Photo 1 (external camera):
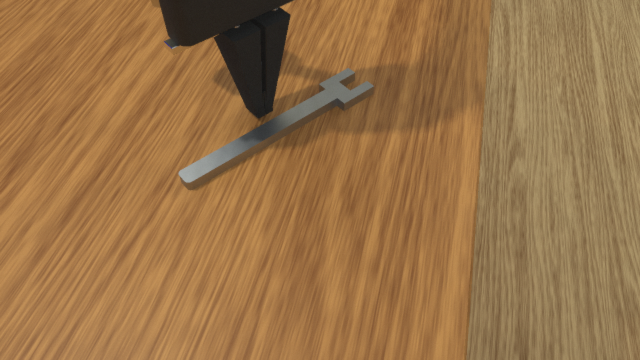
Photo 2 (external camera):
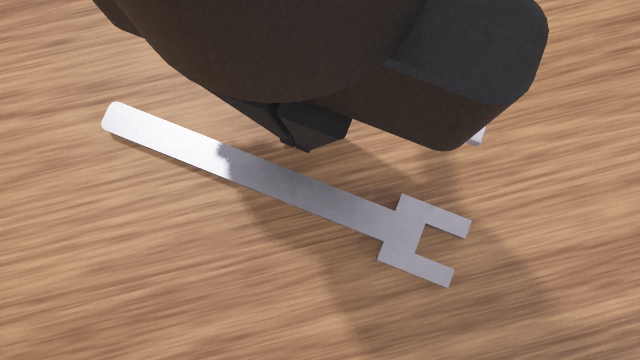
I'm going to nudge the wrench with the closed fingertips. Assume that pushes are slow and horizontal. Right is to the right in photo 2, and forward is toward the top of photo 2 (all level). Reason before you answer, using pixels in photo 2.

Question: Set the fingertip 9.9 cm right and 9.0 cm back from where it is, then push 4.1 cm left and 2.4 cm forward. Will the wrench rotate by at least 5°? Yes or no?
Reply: Center of mass: (295, 189)
Path: (504, 309) to (418, 260)
The line of the push goes through the center of mass.
That leaves almost no lever to turn it.
Answer: No
